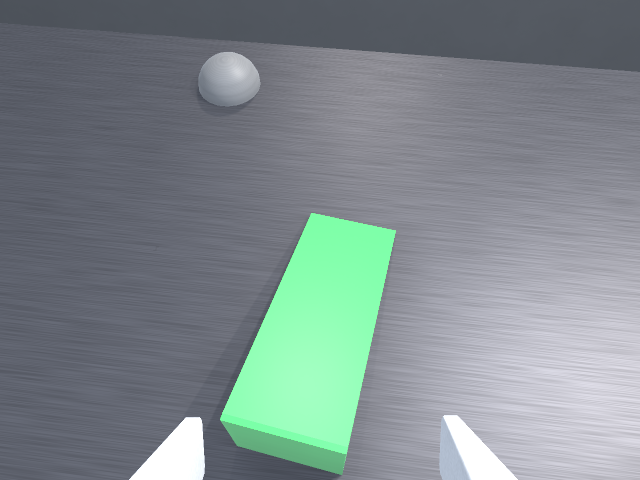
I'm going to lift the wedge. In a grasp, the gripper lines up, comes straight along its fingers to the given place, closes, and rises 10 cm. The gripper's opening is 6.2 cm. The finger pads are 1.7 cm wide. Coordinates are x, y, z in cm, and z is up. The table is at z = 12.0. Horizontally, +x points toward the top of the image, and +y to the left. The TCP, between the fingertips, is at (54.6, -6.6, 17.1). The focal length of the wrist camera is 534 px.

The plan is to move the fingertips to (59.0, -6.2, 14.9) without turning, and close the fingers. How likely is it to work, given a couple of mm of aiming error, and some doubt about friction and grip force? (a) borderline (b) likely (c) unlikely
a

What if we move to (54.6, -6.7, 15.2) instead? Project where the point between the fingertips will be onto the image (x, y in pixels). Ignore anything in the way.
(324, 456)

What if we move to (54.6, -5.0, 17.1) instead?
(259, 445)

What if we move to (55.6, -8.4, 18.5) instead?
(390, 388)
